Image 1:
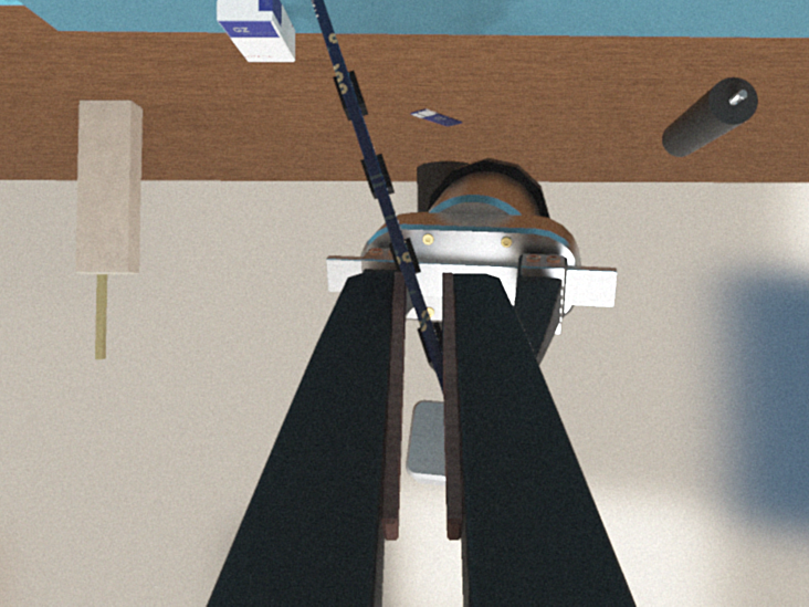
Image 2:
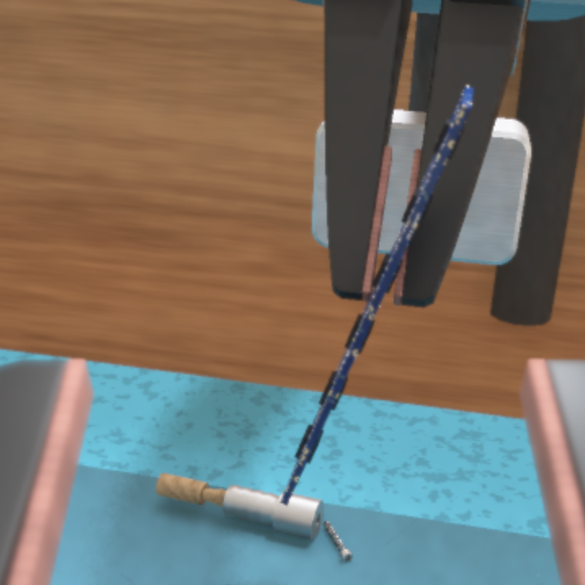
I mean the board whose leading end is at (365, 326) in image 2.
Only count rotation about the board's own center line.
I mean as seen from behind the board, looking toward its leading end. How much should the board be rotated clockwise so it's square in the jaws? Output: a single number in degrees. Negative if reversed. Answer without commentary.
+19
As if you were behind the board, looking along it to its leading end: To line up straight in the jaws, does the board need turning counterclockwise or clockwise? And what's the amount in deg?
19° clockwise
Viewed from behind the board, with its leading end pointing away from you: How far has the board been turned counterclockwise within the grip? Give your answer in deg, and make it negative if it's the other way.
+19
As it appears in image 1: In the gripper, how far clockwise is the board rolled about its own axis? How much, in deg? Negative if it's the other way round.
-19
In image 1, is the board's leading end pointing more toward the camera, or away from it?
Away
